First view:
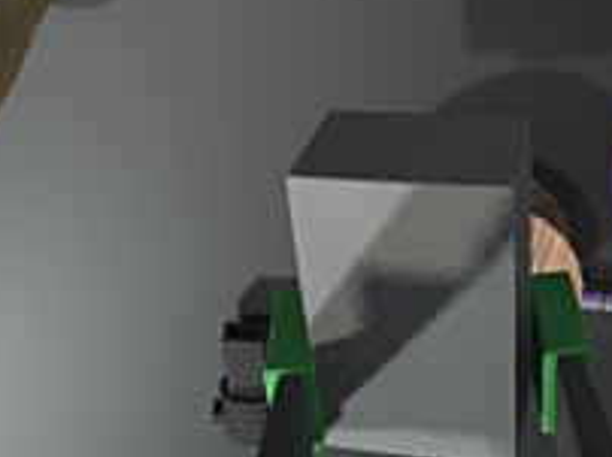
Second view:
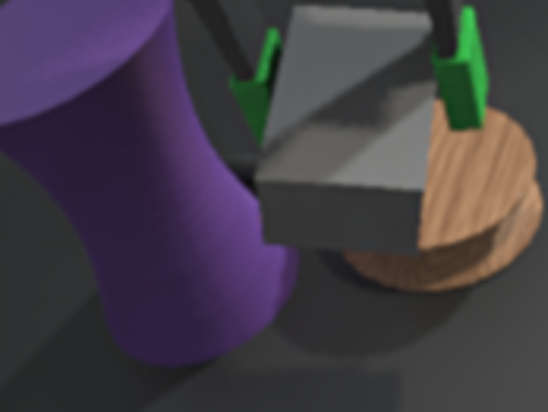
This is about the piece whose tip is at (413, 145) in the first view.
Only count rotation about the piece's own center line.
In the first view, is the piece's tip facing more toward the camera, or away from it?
Toward

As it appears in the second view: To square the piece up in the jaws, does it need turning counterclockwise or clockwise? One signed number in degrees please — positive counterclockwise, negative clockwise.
14

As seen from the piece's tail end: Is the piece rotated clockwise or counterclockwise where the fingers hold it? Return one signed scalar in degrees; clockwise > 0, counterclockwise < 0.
-14

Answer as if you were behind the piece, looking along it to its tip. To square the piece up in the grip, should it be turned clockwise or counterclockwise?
Clockwise

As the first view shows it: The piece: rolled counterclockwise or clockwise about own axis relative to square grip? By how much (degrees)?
Clockwise, 14°
